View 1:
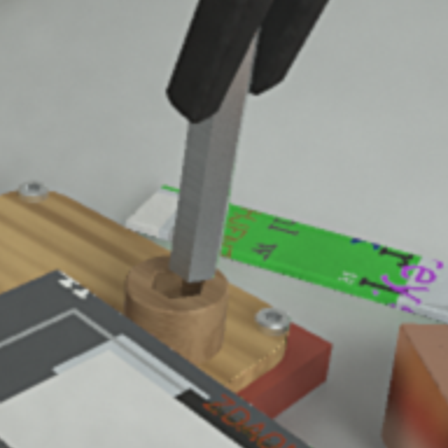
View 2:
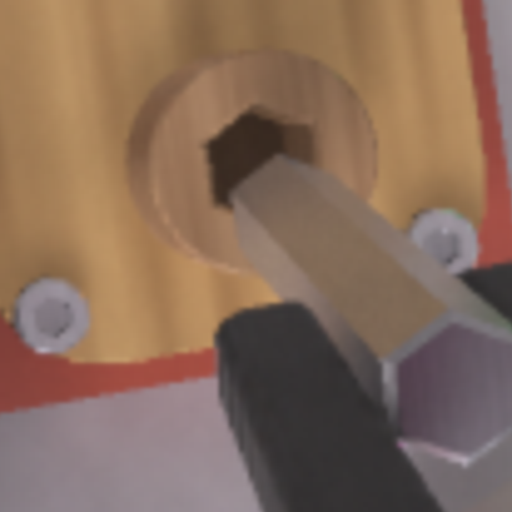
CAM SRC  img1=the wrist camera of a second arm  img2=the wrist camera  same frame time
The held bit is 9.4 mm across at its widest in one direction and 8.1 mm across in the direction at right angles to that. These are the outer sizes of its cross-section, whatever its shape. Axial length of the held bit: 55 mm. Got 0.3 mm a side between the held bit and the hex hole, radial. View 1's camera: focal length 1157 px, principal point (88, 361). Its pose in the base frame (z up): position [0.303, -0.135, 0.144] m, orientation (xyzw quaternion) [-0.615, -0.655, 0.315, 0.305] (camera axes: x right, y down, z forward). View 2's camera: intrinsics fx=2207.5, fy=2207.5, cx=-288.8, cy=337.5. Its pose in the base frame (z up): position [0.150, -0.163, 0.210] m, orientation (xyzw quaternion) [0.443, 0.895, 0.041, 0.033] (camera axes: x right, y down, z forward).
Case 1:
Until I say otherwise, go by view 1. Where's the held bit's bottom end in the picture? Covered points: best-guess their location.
(193, 267)
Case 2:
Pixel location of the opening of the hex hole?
(177, 282)
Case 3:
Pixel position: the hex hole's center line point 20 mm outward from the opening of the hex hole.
(183, 185)
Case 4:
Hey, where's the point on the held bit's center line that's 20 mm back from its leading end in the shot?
(207, 177)
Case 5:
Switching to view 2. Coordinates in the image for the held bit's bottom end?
(283, 209)
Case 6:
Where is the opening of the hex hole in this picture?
(264, 163)
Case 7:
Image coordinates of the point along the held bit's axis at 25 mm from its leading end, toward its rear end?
(348, 275)
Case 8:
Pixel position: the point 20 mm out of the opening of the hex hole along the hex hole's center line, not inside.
(325, 169)
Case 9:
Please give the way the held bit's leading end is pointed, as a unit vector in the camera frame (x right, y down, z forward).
[0.07, -0.24, 0.97]
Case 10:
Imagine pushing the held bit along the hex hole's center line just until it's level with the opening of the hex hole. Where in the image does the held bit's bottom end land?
(269, 206)
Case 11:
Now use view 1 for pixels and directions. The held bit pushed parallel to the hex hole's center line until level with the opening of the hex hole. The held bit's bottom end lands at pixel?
(191, 290)
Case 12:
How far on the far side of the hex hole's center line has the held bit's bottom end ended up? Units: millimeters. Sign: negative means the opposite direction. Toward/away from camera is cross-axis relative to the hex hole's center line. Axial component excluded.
-2.4
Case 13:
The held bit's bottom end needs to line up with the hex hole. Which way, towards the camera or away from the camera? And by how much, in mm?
2.4 mm away
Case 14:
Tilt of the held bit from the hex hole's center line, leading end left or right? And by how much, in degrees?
3° left
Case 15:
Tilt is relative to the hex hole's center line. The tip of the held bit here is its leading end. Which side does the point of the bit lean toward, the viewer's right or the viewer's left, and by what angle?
The viewer's left, 3°
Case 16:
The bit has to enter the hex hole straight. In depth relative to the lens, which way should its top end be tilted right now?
Away from the lens
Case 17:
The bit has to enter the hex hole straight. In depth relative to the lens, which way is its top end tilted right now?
Toward the lens
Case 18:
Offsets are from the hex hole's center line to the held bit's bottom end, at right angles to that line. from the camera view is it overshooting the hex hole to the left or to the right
to the right
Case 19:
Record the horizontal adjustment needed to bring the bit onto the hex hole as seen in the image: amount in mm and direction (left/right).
2.7 mm left
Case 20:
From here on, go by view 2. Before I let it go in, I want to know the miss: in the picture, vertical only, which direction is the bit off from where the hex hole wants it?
Down
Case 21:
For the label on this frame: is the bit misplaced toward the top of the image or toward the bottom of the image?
Bottom
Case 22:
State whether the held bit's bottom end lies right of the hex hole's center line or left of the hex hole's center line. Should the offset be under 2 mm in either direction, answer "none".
none
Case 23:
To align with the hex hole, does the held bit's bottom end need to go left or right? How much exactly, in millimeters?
0.5 mm left
